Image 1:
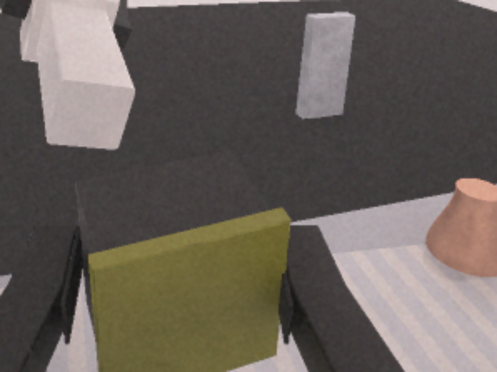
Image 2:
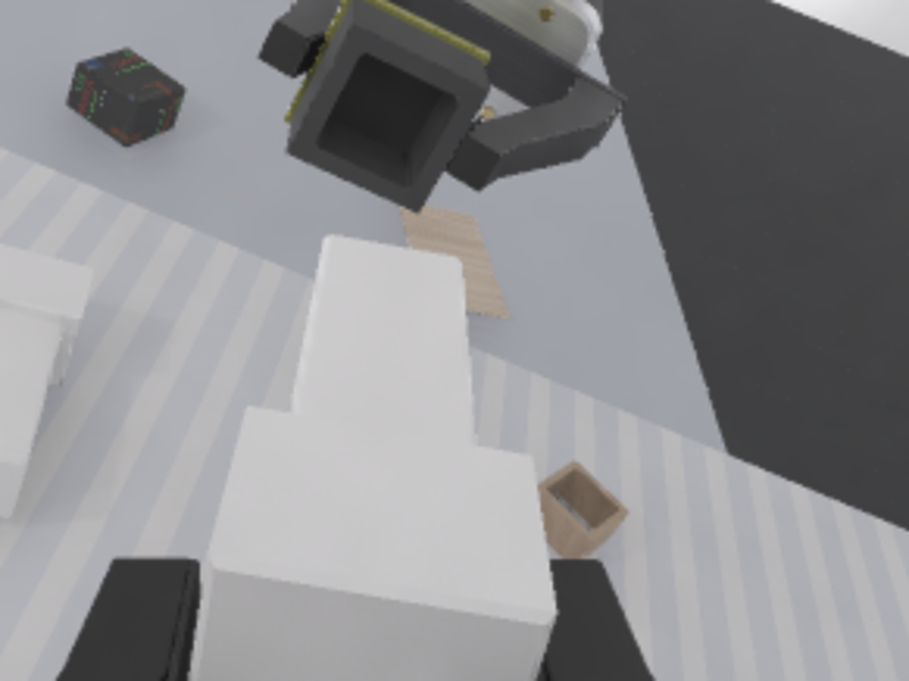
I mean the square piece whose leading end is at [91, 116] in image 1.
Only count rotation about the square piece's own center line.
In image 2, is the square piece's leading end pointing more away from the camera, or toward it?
away
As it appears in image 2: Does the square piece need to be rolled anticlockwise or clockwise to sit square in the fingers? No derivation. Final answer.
anticlockwise
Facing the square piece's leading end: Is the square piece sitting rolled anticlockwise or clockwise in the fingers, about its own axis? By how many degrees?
anticlockwise, 10°
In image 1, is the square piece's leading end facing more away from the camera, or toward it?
toward
